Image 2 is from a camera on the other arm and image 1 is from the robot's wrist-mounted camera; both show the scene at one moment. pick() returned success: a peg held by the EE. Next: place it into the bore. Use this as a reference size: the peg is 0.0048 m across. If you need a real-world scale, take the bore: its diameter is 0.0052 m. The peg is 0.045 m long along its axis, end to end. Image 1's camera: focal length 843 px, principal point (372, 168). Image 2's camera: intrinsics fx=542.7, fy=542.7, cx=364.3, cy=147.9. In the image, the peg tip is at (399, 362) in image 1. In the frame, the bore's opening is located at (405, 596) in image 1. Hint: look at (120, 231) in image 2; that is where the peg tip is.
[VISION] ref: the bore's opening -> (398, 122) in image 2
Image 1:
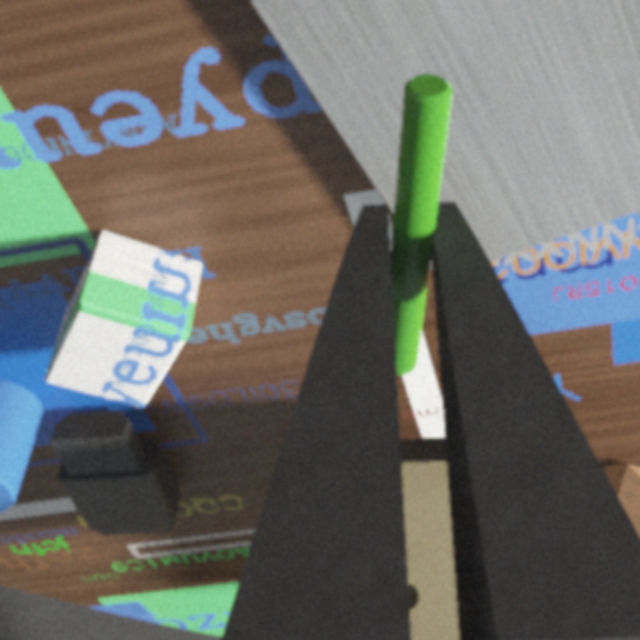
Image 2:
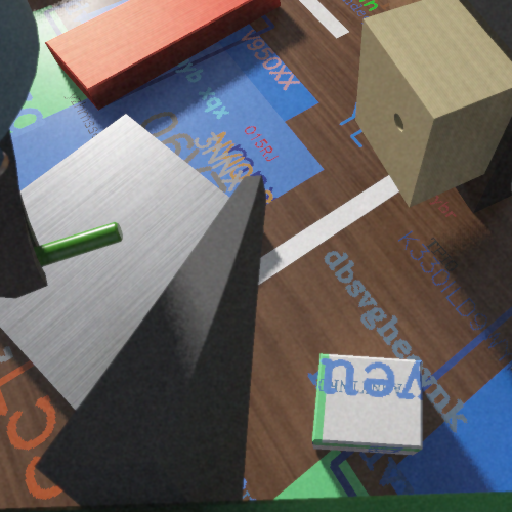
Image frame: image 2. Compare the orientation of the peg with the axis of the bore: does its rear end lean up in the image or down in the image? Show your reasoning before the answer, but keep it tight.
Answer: Tip at (120, 231)
10 mm back along its center line: (73, 245)
If it were straight, that would be at (74, 248)
The difference has a component of 3.0 px up in the image
At about 4.48 px/mm, that's 3.0 / 4.48 = 0.7 mm
Its rear end leans asin(0.7 / 10) = 4° that way, so its tip points down in the image
Final answer: up
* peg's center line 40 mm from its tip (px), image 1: (424, 121)
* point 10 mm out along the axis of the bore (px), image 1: (404, 573)
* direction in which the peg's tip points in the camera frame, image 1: [-0.04, 0.76, 0.65]
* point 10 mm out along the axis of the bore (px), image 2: (365, 135)
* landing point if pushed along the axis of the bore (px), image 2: (398, 122)
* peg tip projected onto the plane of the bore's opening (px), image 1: (405, 597)

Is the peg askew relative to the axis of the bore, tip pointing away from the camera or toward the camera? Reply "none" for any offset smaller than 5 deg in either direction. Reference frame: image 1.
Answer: none

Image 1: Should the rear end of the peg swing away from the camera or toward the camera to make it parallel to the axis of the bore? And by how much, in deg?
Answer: 0 deg
